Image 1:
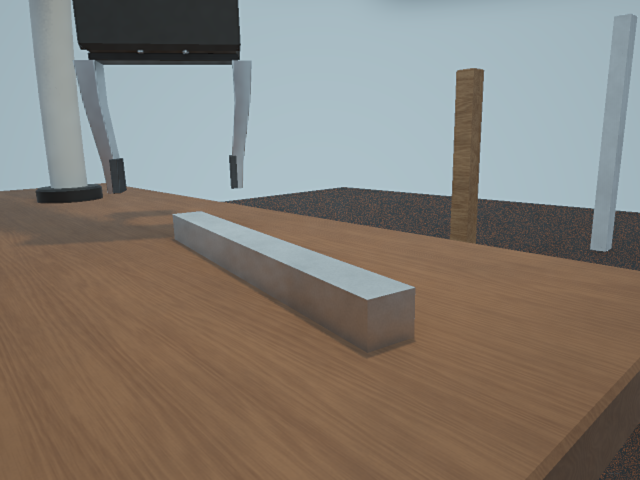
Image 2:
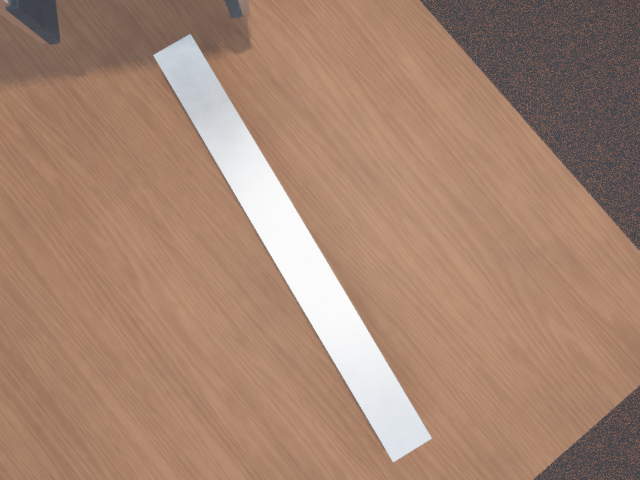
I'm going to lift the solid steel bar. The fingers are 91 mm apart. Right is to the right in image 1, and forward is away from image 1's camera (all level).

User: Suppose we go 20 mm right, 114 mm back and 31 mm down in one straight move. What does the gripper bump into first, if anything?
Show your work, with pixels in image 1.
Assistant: Path of the gripper's tip: (178, 189) to (161, 255)
Height above the table: 42 mm to 10 mm
After 76 mm, a finger hits the solid steel bar at (239, 225).
Answer: The solid steel bar
